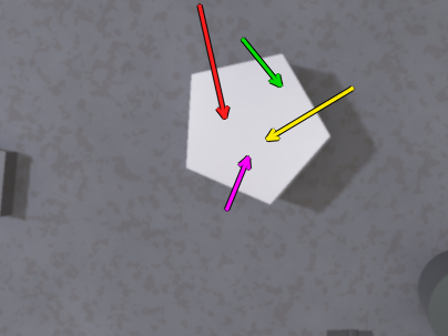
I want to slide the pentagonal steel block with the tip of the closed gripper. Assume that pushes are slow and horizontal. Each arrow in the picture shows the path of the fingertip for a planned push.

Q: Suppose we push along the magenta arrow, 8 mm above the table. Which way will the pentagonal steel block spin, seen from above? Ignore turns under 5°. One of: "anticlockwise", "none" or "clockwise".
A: none

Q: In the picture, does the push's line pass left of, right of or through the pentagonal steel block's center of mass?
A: Through it

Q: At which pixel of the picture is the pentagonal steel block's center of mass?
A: (257, 129)

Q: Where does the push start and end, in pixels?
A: From (226, 209) to (247, 158)
